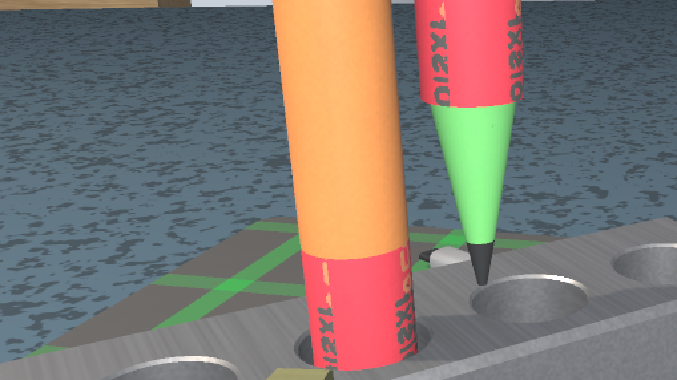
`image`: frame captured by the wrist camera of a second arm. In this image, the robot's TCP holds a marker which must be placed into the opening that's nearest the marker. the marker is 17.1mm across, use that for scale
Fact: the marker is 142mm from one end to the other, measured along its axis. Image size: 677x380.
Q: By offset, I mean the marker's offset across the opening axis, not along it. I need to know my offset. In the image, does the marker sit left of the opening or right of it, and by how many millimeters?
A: Left of it, 8.5 mm
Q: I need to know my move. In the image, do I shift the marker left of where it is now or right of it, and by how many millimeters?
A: Right of it, 8.5 mm
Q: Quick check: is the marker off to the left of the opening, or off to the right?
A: It's off to the left.
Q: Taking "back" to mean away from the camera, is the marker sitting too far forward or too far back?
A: too far forward
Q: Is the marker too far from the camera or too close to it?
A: Too close to the camera, by 5.8 mm.
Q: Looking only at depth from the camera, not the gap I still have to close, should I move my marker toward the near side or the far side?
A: Toward the far side.
